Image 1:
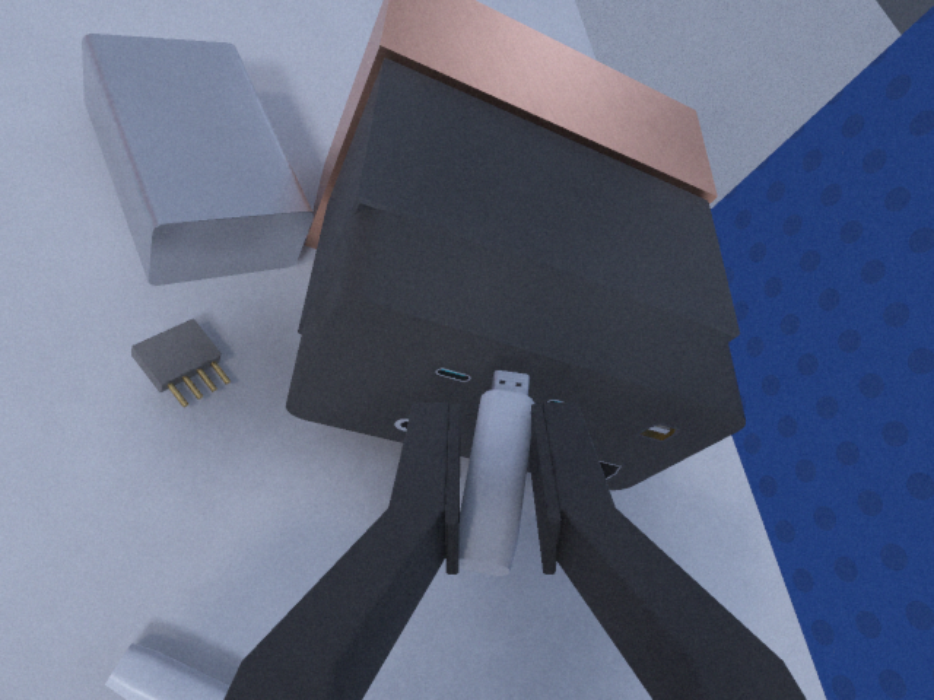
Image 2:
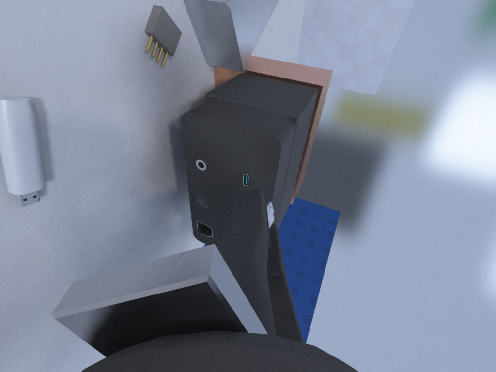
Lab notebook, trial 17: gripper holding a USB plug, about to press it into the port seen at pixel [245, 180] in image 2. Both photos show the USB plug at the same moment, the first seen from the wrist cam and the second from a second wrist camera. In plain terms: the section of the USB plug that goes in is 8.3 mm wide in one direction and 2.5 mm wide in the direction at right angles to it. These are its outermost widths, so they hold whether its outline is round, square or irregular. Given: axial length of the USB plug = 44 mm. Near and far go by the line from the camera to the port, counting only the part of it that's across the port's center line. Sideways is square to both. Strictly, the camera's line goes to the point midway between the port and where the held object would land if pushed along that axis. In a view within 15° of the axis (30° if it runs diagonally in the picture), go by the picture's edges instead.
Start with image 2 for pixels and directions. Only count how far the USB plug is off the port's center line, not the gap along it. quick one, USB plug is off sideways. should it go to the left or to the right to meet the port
to the left

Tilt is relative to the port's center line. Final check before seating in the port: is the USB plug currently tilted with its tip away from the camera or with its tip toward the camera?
It is tilted with its tip 7° away from the camera.

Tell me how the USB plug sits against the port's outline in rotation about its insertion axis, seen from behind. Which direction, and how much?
Counterclockwise, 25 degrees
